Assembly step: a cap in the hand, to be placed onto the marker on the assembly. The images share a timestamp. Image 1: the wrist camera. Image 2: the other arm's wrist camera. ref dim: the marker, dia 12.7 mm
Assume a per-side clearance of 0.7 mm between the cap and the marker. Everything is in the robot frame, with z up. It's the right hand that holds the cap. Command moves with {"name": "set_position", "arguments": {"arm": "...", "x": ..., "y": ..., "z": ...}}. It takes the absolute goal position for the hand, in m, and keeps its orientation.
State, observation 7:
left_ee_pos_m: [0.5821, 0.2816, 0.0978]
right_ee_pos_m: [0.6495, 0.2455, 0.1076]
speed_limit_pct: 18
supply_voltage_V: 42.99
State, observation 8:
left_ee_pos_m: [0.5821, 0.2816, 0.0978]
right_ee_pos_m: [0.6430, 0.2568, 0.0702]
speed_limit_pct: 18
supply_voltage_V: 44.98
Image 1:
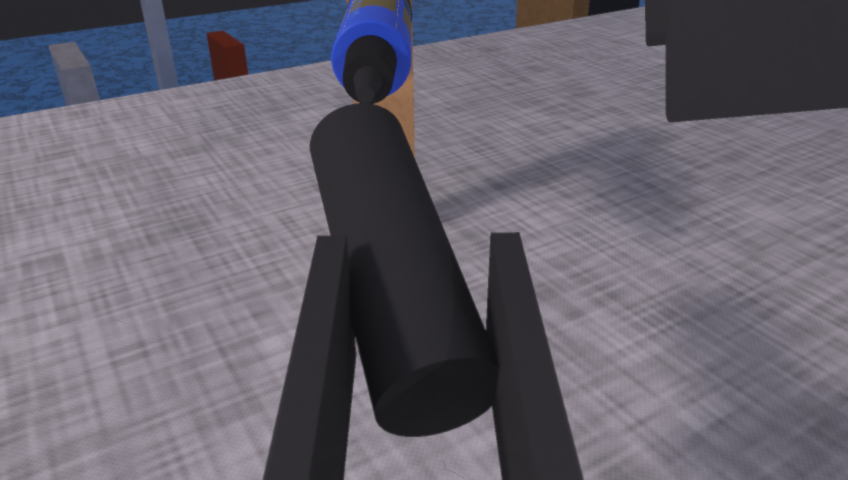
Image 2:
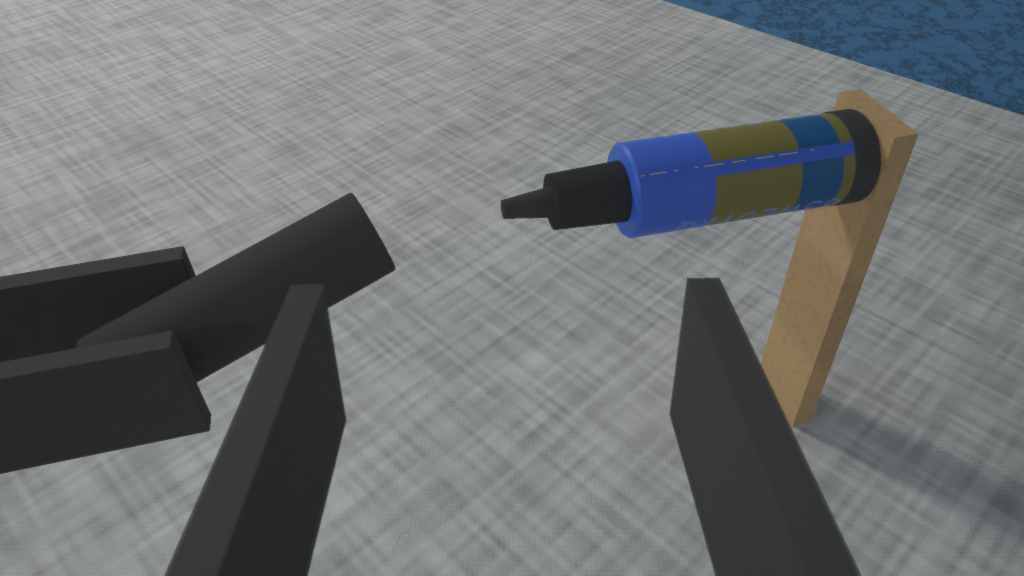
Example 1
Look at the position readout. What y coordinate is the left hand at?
0.2816 m
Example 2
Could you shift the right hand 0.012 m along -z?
{"name": "set_position", "arguments": {"arm": "right", "x": 0.6430, "y": 0.2568, "z": 0.0582}}
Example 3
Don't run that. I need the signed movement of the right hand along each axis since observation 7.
[-0.0065, 0.0113, -0.0374]
